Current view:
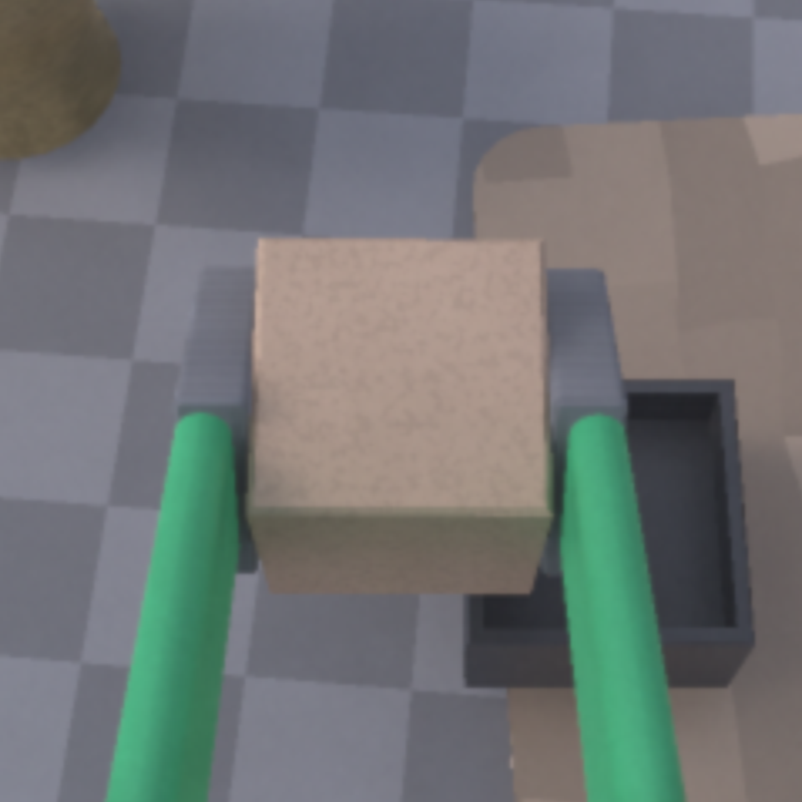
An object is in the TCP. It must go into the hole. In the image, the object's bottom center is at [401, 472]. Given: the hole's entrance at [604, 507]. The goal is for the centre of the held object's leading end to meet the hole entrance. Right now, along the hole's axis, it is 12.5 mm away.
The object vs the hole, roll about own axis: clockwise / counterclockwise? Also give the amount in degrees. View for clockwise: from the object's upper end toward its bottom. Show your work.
Across its bottom, its midline runs from [281, 471] to [520, 472]
Matched to the hole, that would run from [281, 471] to [520, 472]
So it's rolled about 0°
Answer: 0 deg
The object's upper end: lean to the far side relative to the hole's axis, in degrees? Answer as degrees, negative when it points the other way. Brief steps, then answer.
Bottom at [401, 472]
20 mm back along its center line: [400, 407]
If it were straight, that would be at [395, 399]
The difference has a component of 7.0 px to the near side
At about 9.81 px/mm, that's 7.0 / 9.81 = 0.7 mm
Its upper end leans asin(0.7 / 20) = 2° that way, so its bottom points to the far side
Answer: -2
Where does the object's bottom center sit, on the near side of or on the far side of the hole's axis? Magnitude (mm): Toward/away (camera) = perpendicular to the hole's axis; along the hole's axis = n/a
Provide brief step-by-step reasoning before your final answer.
Bottom at [401, 472], hole at [604, 507]
Gap along the axis ≈ 12.5 mm
Pushed straight in, it lands at [403, 510]
Its miss has a component of 23.3 px to the near side
Scale that way ≈ 8.46 px/mm
Offset = 23.3 / 8.46 = 2.8 mm
Answer: Near side, 2.8 mm
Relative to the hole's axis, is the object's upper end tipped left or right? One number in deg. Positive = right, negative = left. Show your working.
Bottom at [401, 472]
20 mm back along its center line: [400, 407]
If it were straight, that would be at [395, 399]
The difference has a component of 5.9 px right
At about 10.56 px/mm, that's 5.9 / 10.56 = 0.6 mm
Its upper end leans asin(0.6 / 20) = 2° that way, so its bottom points left
Answer: 2
